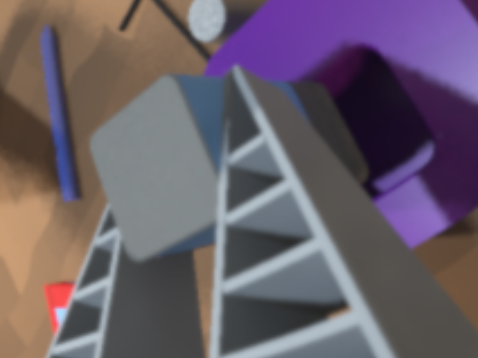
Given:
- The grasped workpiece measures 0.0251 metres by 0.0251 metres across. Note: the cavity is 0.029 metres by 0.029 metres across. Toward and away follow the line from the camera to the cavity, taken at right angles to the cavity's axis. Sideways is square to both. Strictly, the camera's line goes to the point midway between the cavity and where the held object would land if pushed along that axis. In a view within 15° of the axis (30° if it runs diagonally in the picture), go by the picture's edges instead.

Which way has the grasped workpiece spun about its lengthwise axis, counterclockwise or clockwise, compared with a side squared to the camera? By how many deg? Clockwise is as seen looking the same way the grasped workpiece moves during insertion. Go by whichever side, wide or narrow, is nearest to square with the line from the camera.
counterclockwise, 21°

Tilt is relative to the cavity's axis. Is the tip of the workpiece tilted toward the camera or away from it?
away

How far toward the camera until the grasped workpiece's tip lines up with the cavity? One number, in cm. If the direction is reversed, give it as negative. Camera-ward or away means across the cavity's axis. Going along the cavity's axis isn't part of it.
1.27

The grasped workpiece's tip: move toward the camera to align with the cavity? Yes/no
yes

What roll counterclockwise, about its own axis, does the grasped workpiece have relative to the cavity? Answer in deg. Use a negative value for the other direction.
-2

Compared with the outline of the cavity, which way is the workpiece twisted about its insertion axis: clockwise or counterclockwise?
It's twisted clockwise.
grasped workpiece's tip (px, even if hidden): (303, 154)
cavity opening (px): (352, 132)
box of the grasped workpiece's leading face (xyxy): [244, 80, 371, 223]
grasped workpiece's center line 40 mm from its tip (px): (181, 169)
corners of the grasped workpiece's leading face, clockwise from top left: (244, 134), (320, 80), (371, 175), (286, 223)
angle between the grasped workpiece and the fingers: 63°

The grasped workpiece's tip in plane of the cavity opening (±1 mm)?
yes
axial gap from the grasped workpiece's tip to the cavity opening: 0.09 cm
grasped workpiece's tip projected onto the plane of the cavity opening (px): (306, 153)
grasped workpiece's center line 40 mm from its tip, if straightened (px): (173, 176)
